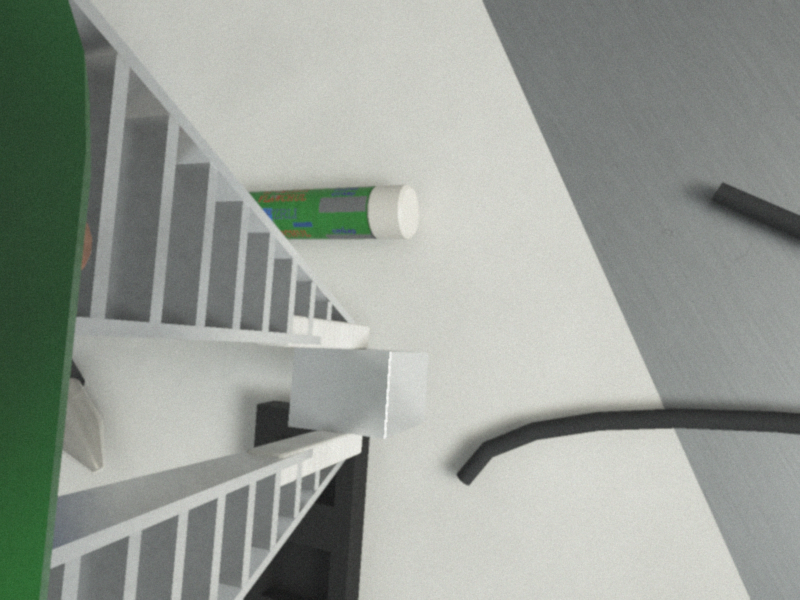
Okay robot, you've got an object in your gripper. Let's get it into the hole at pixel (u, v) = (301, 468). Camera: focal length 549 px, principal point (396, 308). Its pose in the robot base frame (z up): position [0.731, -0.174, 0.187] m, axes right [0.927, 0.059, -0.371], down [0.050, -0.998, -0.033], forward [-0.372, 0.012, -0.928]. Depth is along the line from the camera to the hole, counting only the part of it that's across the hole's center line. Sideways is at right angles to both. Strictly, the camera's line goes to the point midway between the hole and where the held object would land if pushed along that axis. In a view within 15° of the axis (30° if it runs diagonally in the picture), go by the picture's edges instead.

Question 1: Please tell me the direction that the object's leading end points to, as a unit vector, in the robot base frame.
[-0.04, -0.05, -1.00]
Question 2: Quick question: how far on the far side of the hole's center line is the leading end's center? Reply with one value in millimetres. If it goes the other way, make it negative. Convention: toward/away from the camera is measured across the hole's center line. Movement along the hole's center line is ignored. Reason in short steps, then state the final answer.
Leading end at (384, 383), hole at (301, 468)
Gap along the axis ≈ 12.9 mm
Pushed straight in, it lands at (401, 379)
Its miss has a component of 122.7 px toward the camera
Scale that way ≈ 2.8 px/mm
Offset = 122.7 / 2.8 = 43.8 mm
Answer: -43.8
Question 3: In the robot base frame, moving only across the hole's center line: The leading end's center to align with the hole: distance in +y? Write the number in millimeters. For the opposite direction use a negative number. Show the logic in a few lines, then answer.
Move down in the image ≈ 15.2 mm, along [0.43, -0.90, 0.00]
Move away from the camera ≈ 43.8 mm, along [-0.90, -0.43, 0.00]
y: 15.2 × -0.9 + 43.8 × -0.43 = -32.5 mm
Answer: -32.5
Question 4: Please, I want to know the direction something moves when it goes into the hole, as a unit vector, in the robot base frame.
[0.00, 0.00, -1.00]
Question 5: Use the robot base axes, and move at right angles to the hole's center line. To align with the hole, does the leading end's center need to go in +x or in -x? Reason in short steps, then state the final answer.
Move down in the image ≈ 15.2 mm, along [0.43, -0.90, 0.00]
Move away from the camera ≈ 43.8 mm, along [-0.90, -0.43, 0.00]
x: 15.2 × 0.43 + 43.8 × -0.9 = -32.9 mm
Answer: -x
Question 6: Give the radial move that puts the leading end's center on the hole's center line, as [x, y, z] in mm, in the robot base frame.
[-33.1, -32.4, 0.0]
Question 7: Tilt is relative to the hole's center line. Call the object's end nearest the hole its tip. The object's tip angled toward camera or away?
away
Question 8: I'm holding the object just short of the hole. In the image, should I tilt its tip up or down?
Up
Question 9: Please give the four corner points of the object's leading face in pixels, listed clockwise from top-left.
(347, 347), (428, 352), (424, 422), (343, 413)
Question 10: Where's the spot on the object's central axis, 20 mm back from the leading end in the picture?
(356, 387)
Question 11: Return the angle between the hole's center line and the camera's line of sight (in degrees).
34
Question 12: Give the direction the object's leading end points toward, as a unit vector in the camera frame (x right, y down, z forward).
[0.33, 0.08, 0.94]
